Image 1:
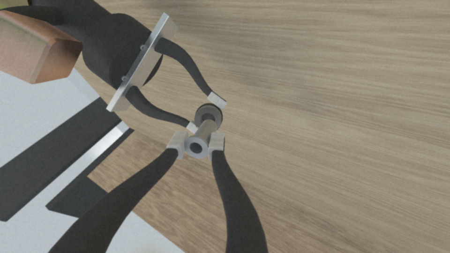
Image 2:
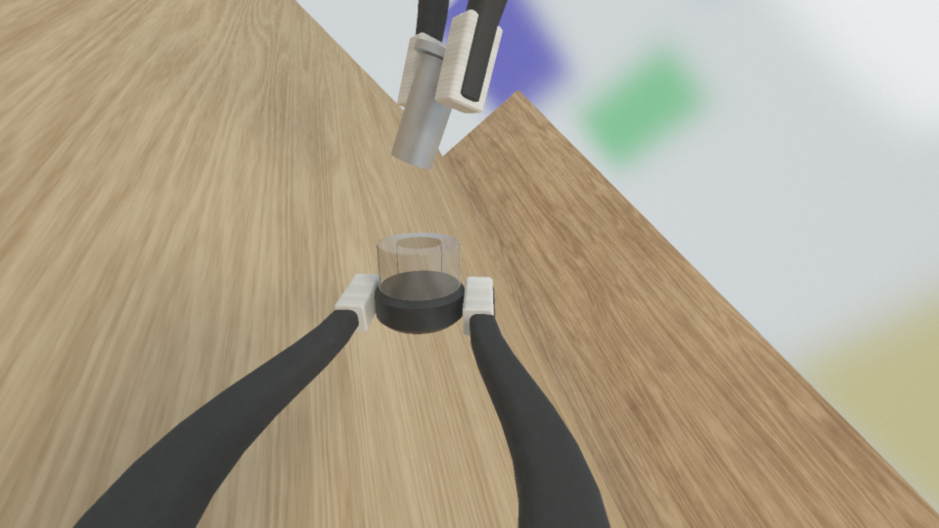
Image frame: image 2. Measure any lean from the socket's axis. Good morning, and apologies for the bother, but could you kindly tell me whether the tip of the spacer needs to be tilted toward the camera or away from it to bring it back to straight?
Toward
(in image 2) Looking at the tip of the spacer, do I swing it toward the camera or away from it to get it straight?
Toward
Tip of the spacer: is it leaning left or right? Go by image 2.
Left.
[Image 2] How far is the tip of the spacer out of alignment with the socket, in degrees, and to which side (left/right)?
19.8 degrees, left
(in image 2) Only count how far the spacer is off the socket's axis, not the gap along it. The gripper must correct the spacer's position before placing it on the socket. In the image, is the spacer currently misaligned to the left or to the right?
To the left
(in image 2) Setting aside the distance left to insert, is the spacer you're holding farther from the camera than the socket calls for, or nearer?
Farther
